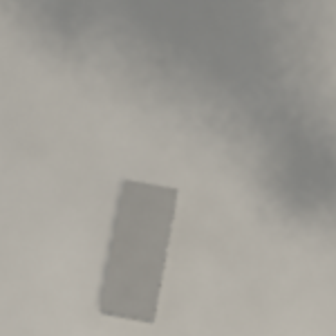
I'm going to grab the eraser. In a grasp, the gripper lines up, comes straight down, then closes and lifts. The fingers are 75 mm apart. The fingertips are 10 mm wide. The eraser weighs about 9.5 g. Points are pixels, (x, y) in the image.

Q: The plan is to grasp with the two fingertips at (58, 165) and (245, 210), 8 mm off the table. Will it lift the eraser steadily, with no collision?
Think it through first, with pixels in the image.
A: Way in: clear.
The fingers overlap it by 4 mm from their tips.
Width at the pads: 20 mm
Once gripped, the pads press on it head-on.
Weight: about 9.5 g
Center of mass: (139, 252), 24 mm horizontally from the middle of where it's gripped
The pads can hold that.
Answer: Yes
